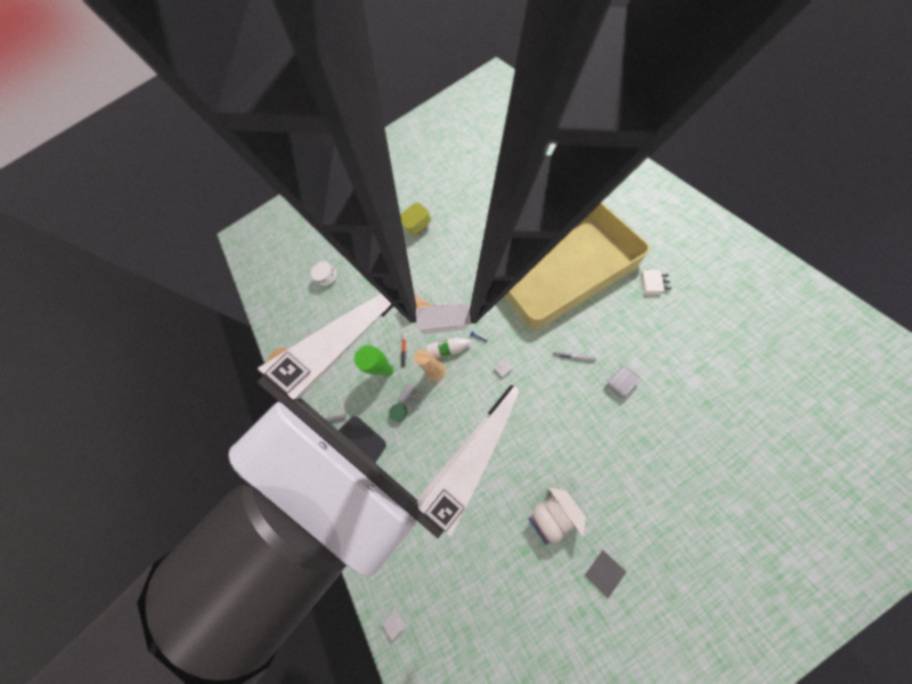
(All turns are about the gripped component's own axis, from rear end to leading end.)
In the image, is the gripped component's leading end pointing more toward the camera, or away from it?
Away

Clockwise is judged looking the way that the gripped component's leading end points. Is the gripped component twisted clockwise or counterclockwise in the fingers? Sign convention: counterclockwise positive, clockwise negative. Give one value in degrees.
+7
